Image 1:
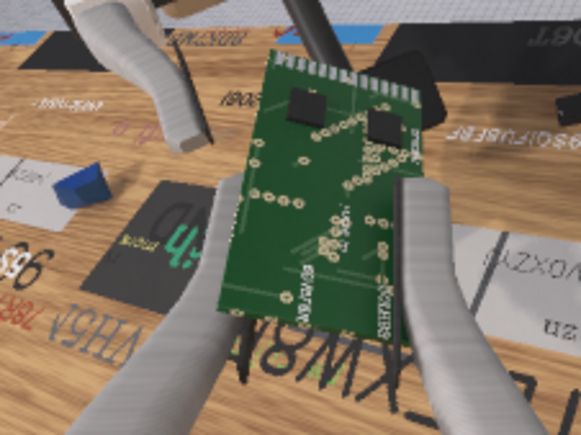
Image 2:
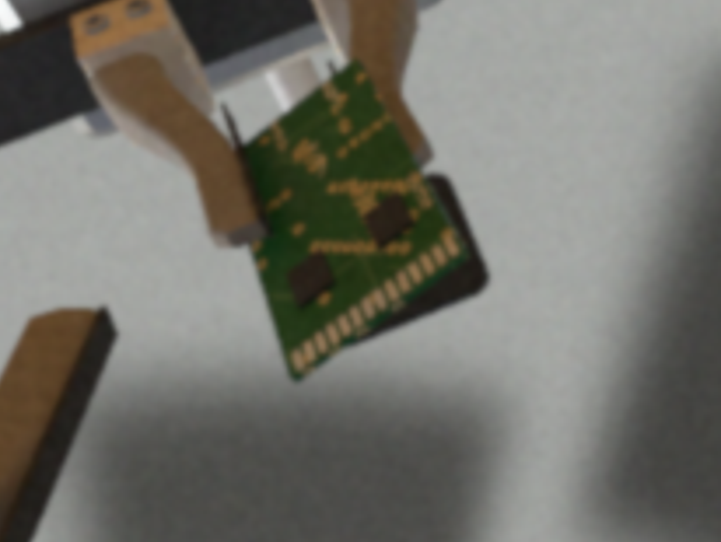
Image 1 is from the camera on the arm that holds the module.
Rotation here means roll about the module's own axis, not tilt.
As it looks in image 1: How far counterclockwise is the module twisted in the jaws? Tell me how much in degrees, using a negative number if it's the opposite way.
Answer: -18
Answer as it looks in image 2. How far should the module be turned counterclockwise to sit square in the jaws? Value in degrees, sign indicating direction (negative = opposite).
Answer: -18
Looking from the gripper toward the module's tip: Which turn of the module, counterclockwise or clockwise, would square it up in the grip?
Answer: counterclockwise
